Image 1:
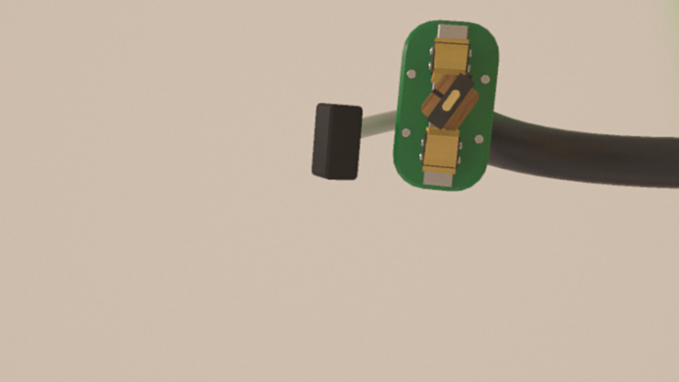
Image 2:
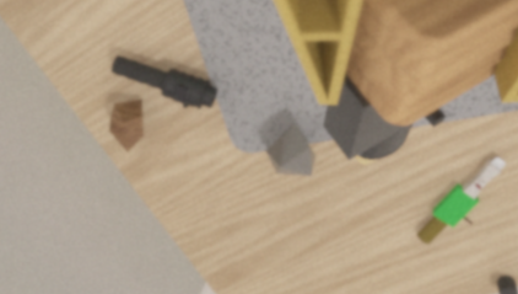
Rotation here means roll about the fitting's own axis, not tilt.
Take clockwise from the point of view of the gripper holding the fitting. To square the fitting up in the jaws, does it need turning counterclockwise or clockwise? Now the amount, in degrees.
30 degrees clockwise

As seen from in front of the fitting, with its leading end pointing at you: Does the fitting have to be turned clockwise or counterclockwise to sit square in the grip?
counterclockwise

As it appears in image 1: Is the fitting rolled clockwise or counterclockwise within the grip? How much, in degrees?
30 degrees clockwise

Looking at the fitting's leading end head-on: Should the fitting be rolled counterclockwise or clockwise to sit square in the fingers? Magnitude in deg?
30 degrees counterclockwise
